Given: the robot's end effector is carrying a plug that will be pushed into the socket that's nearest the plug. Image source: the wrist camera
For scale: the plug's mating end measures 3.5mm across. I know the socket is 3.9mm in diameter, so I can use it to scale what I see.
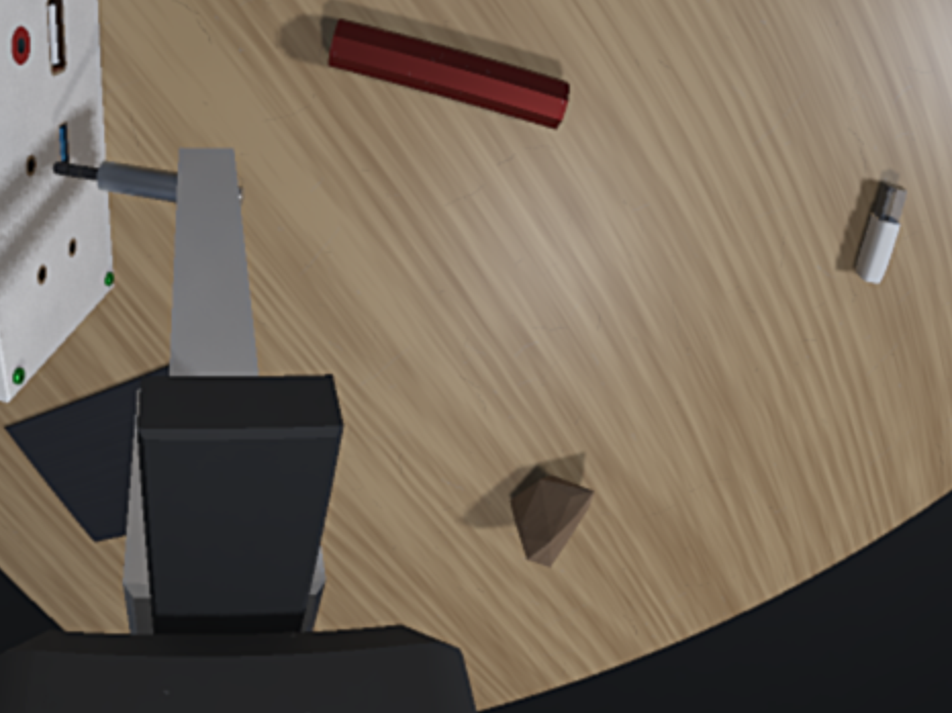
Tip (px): (54, 167)
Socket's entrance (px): (30, 165)
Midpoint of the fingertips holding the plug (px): (206, 186)
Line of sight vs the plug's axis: 63°
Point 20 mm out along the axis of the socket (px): (98, 171)
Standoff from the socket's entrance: 7.2 mm
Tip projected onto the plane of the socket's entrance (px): (30, 165)
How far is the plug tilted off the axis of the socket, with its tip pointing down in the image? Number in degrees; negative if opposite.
-4
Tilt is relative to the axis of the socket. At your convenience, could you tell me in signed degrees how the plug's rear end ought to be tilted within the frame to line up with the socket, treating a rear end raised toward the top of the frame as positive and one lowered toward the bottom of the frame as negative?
+4°
